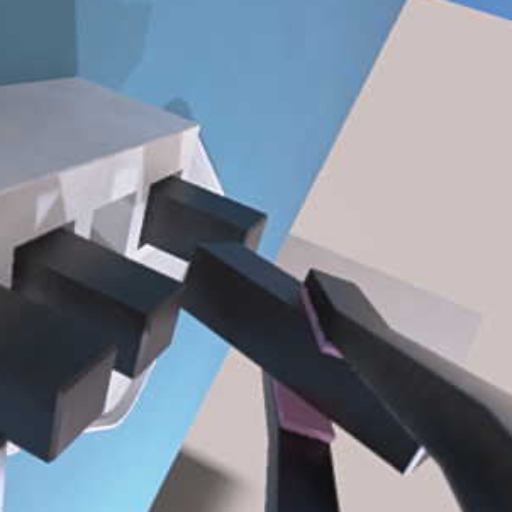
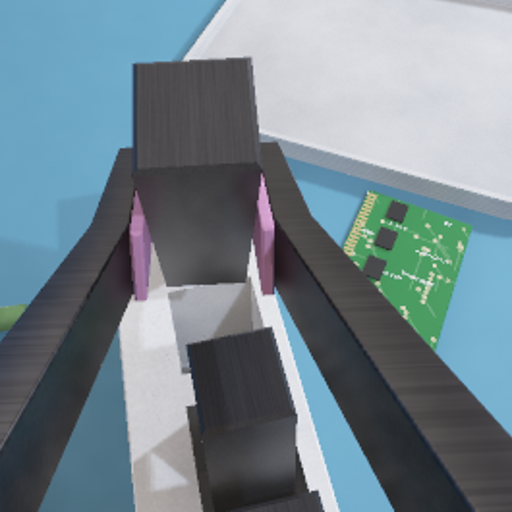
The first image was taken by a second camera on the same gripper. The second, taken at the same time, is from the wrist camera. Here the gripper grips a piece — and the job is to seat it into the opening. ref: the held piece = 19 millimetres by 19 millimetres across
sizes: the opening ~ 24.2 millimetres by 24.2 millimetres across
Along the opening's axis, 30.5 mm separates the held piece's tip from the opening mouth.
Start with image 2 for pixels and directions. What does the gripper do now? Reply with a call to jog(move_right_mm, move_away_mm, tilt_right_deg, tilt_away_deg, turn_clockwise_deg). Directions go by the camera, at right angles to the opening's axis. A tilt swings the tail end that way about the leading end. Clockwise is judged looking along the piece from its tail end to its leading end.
jog(1.1, -3.3, -1, 21, -9)

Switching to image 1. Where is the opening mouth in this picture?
[110, 236]

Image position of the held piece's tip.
[205, 271]

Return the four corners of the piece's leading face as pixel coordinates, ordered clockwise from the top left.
[195, 244], [233, 243], [214, 294], [176, 299]

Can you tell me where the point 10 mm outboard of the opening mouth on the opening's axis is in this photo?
[138, 249]

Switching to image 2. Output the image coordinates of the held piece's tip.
[204, 246]

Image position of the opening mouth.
[217, 322]

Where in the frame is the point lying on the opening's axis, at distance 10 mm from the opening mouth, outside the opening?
[215, 302]

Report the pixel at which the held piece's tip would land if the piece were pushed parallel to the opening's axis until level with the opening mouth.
[212, 312]

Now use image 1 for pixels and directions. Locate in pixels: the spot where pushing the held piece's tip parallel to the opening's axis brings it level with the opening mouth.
[116, 231]

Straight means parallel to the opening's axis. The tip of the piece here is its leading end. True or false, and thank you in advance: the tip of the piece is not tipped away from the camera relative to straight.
False
